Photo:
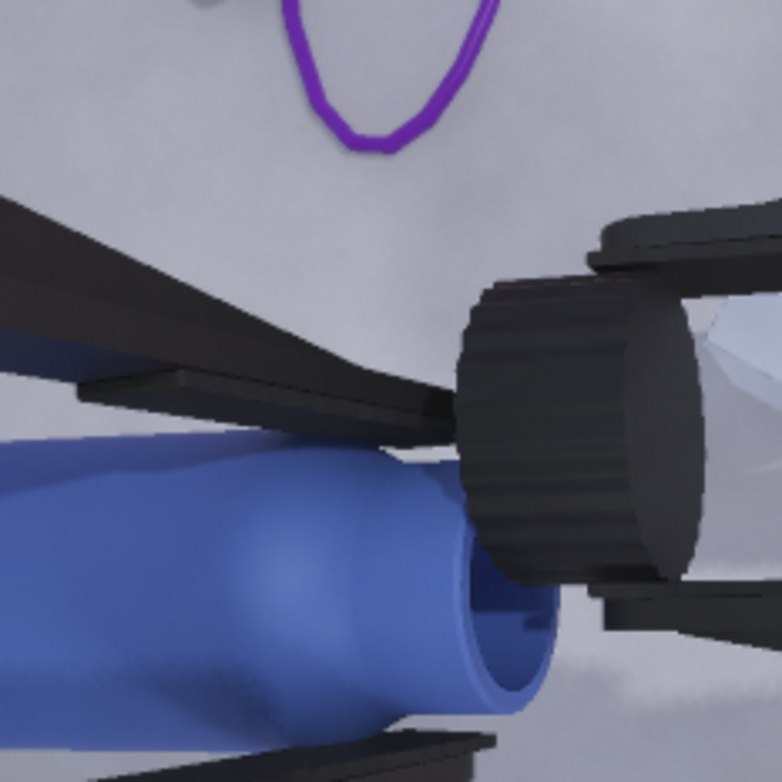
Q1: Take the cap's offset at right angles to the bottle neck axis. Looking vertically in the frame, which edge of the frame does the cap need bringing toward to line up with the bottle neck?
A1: The bottom edge
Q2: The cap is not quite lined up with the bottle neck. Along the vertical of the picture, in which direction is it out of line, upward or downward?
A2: Upward
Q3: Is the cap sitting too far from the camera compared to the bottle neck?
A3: Yes
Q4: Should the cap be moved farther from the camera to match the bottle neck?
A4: No
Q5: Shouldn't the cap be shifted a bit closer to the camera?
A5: Yes
